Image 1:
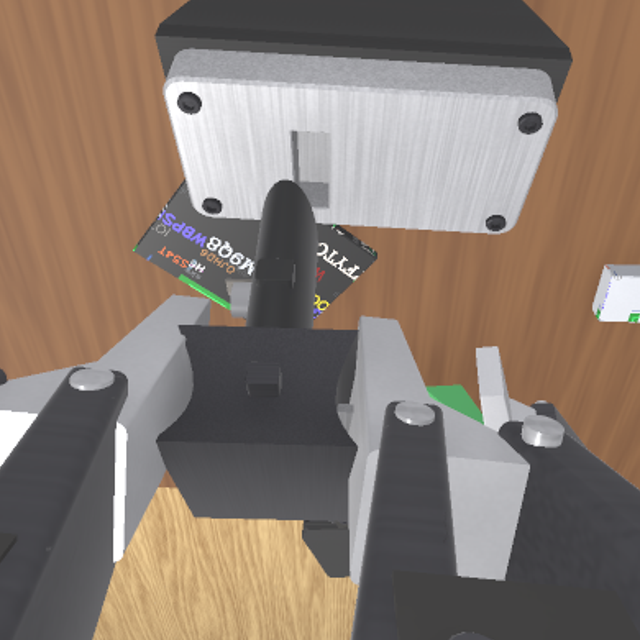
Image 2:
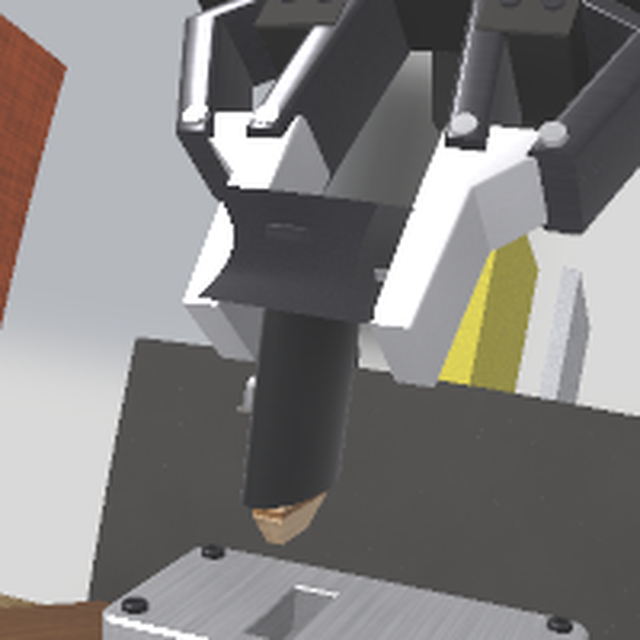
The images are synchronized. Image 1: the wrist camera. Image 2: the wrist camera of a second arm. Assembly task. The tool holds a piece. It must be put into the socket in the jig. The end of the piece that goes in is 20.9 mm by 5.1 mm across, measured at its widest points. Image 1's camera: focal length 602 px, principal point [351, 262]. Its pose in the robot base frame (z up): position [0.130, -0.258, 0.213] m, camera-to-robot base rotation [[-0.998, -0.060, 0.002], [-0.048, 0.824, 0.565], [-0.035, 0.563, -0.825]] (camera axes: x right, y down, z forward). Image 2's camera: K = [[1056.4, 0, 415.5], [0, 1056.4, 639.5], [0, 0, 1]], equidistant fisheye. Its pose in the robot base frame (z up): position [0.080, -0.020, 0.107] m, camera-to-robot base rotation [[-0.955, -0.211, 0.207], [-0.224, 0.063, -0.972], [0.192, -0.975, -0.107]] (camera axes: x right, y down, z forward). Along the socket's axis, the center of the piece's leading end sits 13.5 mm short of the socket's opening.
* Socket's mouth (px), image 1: [311, 173]
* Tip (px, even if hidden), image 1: [293, 210]
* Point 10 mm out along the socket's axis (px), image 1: [307, 205]
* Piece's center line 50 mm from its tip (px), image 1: [270, 434]
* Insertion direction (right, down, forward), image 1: [0.05, -0.80, 0.60]
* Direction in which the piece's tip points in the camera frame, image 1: [0.01, -0.78, 0.63]
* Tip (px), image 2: [287, 534]
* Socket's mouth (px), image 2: [291, 612]
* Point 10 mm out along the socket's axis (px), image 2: [295, 559]
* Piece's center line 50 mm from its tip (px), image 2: [324, 247]
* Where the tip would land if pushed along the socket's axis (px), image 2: [282, 605]
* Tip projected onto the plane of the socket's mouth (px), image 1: [299, 166]
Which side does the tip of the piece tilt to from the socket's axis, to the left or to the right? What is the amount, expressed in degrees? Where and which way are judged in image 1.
Left, 2°
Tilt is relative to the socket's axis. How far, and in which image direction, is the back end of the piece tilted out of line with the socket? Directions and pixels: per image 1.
2° to the right
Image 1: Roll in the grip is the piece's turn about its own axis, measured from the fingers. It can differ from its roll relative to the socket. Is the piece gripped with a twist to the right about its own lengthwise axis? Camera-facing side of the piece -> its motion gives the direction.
No
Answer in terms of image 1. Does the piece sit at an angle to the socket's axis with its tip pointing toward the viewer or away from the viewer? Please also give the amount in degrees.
Away, 2°
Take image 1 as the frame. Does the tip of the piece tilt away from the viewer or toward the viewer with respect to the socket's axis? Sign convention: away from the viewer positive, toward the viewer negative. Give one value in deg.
2
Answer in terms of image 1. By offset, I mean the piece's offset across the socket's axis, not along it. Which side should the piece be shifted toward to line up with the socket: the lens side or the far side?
the far side
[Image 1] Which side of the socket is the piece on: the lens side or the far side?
the lens side
